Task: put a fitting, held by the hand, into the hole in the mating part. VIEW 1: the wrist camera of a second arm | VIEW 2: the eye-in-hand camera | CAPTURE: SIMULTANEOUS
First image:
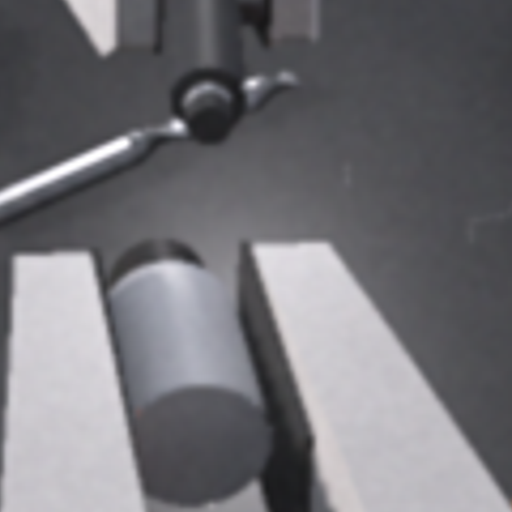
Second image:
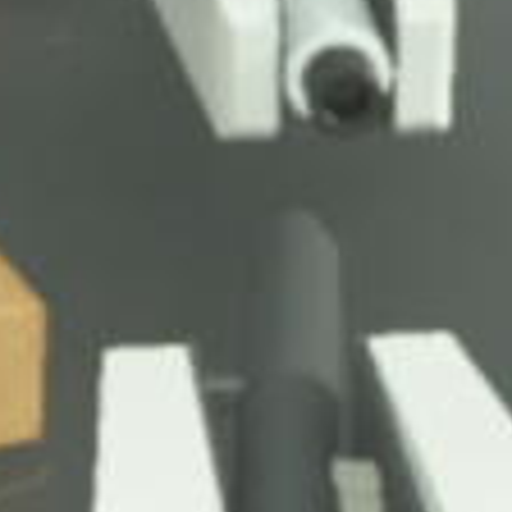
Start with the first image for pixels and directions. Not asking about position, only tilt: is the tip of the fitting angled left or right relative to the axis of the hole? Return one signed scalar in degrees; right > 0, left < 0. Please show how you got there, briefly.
Tip at (209,126)
20 mm back along its center line: (206,42)
If it were straight, that would be at (182,45)
The difference has a component of 23.4 px right
At about 8.8 px/mm, that's 23.4 / 8.8 = 2.7 mm
Its tail end leans asin(2.7 / 20) = 8° that way, so its tip points left
So: -8

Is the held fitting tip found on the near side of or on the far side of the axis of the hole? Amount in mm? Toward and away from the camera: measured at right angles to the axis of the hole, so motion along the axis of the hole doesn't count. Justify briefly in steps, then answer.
The first image: tip at (209,126), hole at (157,277)
The second image: tip at (294,231), hole at (346,102)
Let g be the gap along the axis, d the offset away from the first image's camera, and s the offset to the right in the first image
s ≈ 8.7 mm
In the first image it looks 13.9 mm out along the axis: 0.55 g - 0.83 d + 0.04 s = 13.9
In the second image it looks 10.0 mm out along the axis: 0.44 g + 0.75 d - 0.5 s = 10.0
Solving: g = 28.4 mm, d = 2.5 mm
So: 2.5 mm to the far side
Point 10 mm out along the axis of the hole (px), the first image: (143,220)
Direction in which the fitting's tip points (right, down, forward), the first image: [-0.09, 0.41, -0.91]
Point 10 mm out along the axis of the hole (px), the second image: (360,141)
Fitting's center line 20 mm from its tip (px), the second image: (291,339)
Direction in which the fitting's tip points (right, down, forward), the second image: [0.12, -0.39, 0.91]
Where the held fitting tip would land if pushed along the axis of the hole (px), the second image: (263,107)
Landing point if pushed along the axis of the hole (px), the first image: (258,275)
